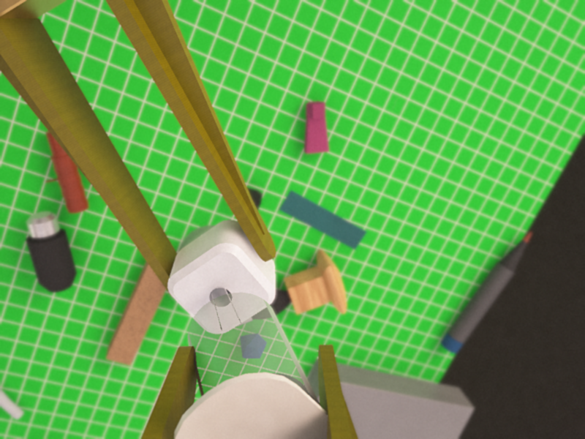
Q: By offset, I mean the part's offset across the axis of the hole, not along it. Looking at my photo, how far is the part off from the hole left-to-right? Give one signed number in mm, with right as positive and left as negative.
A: -1 mm

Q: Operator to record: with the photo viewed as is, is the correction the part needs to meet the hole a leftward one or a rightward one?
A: Rightward

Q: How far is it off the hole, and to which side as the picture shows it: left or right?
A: 1 mm to the left

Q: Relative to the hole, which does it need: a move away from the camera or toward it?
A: away

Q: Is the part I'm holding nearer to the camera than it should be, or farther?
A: It's nearer than it should be.

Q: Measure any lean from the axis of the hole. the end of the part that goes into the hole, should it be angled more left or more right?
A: right
